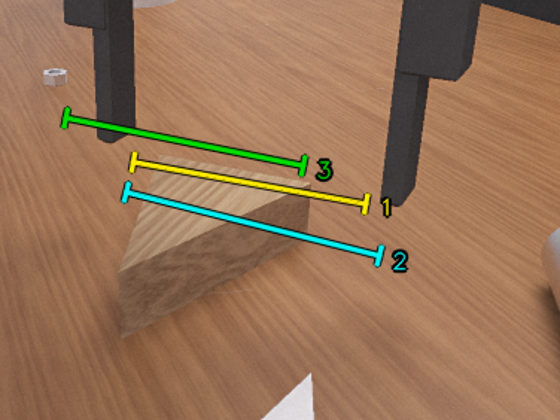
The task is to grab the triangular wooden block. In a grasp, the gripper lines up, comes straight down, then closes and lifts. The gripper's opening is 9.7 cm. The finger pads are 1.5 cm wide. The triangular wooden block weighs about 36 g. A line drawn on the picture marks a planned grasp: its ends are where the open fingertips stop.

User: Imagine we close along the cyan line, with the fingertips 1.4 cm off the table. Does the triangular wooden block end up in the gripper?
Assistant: Yes
